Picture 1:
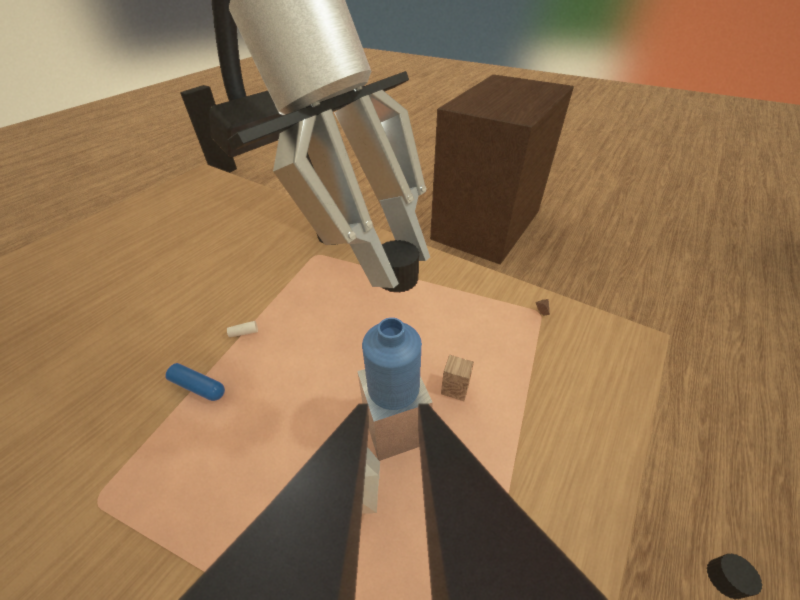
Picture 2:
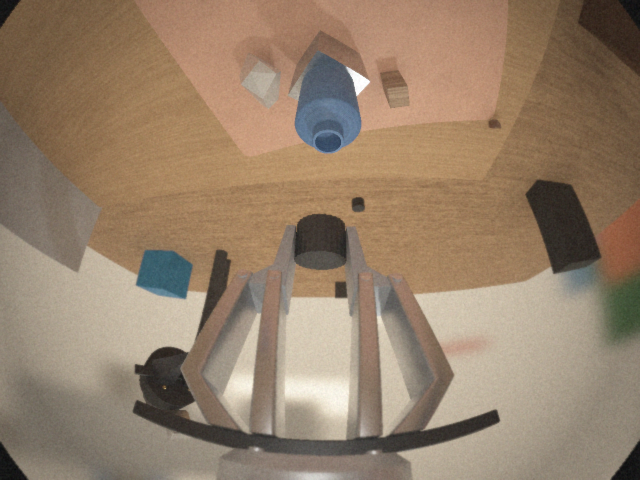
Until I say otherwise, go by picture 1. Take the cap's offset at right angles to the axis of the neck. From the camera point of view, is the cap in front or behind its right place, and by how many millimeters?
In front, 10.7 mm
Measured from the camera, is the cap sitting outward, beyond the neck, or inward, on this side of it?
Inward
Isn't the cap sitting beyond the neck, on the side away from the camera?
No
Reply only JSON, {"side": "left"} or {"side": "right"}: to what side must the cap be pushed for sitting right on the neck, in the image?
{"side": "left"}
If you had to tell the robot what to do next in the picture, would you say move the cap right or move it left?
I'd say move it left.
